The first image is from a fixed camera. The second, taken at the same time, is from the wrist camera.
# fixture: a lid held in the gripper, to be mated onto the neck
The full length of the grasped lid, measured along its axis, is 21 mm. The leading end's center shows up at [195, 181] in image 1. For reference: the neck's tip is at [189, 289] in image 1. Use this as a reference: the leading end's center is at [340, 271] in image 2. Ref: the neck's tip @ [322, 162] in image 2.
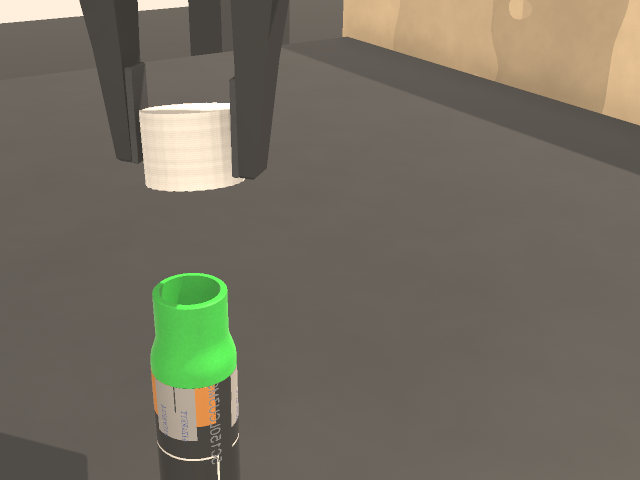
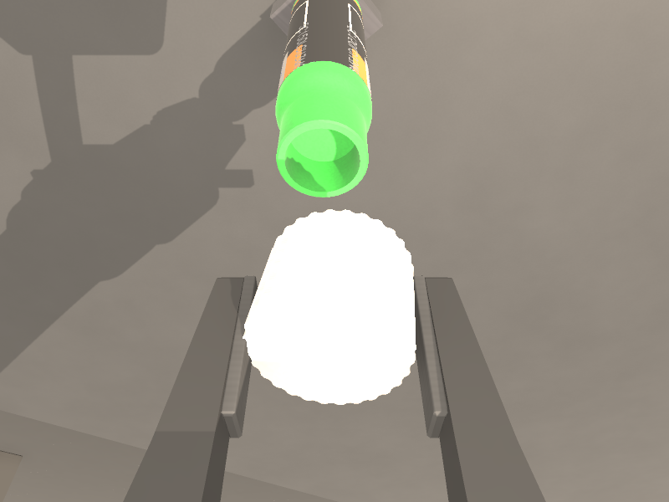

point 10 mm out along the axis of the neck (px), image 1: [188, 261]
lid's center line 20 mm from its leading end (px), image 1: [190, 112]
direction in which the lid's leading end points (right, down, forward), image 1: [0.04, 0.96, 0.26]
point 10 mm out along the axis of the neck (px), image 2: [321, 186]
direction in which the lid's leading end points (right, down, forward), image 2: [0.11, -0.58, 0.81]
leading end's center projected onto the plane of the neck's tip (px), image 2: [339, 163]
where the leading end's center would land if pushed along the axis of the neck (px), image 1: [201, 292]
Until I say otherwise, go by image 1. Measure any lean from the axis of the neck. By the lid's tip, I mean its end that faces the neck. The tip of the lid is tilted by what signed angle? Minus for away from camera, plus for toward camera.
+11°
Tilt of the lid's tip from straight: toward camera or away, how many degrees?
Toward, 11°
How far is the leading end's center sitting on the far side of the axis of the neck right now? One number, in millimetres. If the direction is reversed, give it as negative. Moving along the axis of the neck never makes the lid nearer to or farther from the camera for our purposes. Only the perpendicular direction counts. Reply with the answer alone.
-2.5
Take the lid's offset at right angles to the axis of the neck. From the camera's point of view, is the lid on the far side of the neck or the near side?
The near side
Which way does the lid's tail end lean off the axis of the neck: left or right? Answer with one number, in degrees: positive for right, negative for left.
-1
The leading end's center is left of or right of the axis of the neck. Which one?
right
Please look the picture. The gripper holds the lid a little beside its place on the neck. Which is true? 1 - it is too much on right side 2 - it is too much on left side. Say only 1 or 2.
1
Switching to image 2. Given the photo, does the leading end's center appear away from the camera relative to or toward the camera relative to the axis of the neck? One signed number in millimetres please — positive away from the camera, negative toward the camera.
0.5
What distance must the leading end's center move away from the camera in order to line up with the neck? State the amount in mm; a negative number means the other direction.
-0.5
